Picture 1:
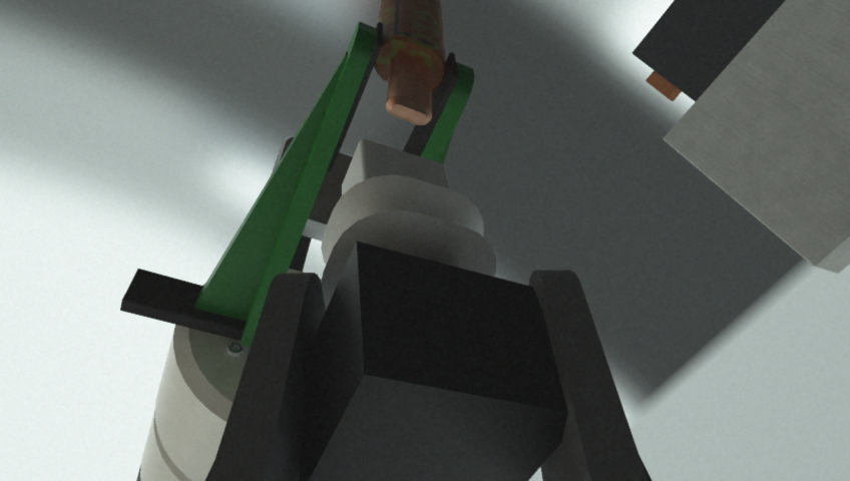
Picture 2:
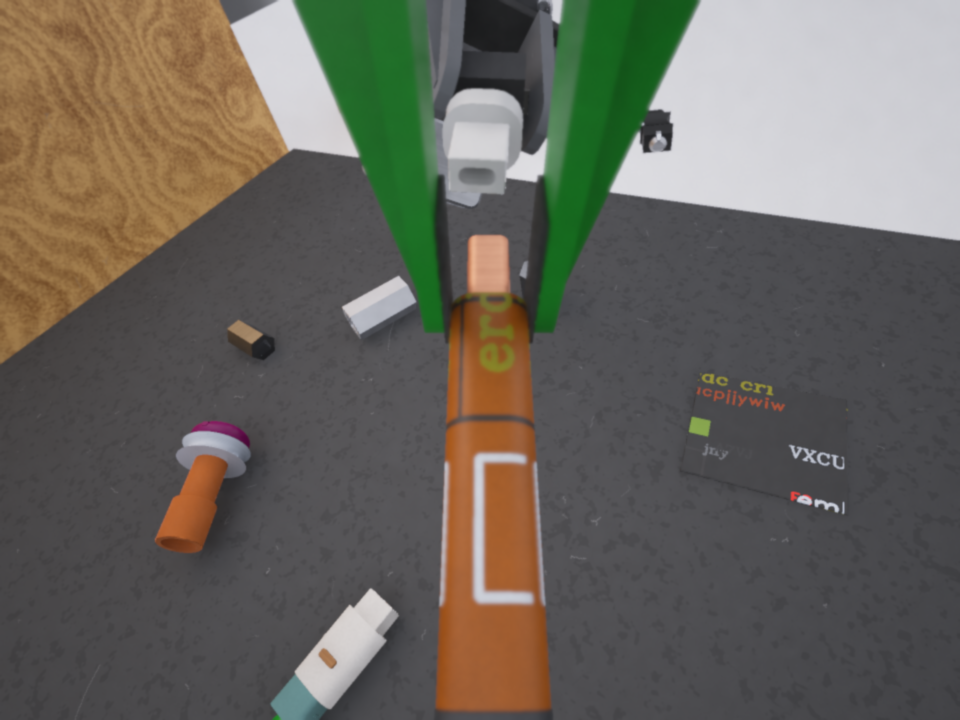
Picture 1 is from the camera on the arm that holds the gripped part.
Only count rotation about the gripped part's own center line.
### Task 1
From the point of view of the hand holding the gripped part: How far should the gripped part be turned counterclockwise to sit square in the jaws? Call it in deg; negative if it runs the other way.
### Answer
24

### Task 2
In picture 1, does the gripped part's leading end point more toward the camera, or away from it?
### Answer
Away

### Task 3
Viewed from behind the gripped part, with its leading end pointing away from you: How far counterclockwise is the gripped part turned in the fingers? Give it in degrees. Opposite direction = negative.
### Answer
-24

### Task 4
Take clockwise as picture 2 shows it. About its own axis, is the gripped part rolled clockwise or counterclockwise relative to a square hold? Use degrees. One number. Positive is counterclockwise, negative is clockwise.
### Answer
24

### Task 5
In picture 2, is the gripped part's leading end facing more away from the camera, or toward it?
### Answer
Toward
